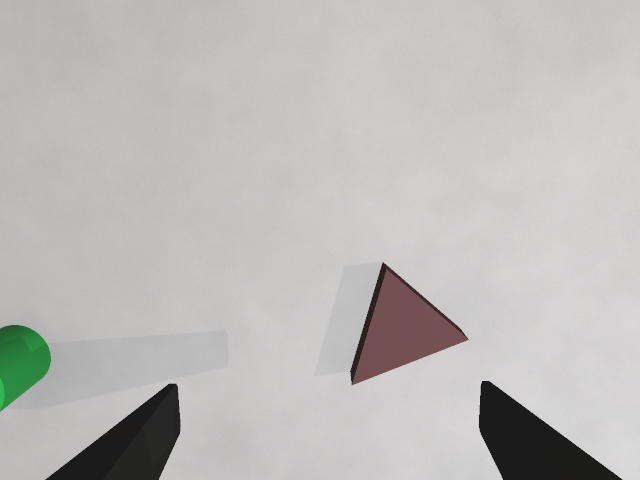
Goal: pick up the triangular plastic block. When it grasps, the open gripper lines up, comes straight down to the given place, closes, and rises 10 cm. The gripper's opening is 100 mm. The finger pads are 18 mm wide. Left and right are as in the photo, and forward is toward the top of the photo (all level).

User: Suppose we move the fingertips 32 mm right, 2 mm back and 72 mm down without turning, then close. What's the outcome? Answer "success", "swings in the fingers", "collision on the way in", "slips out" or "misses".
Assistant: success
